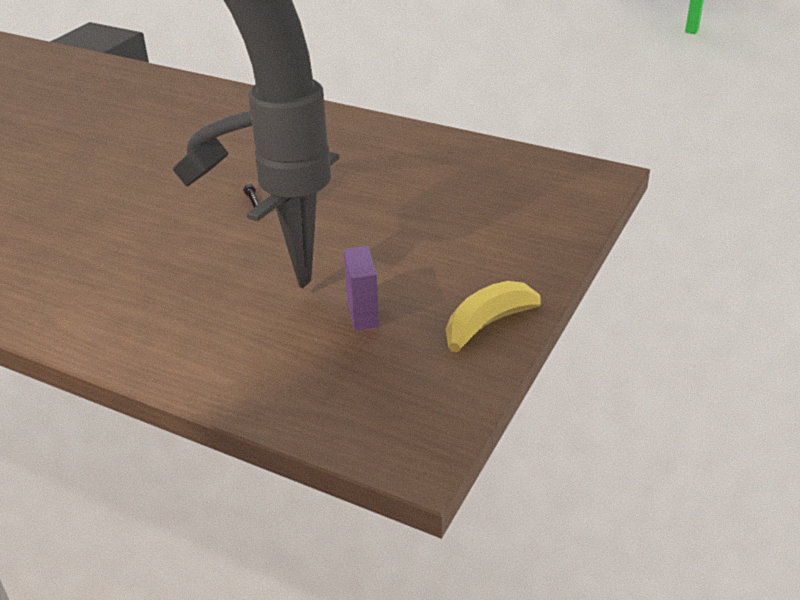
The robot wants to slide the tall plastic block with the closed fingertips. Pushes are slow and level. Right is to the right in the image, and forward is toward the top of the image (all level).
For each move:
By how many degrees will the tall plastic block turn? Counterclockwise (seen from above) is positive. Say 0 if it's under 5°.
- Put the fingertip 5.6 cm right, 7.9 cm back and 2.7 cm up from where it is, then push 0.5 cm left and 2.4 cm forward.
-7
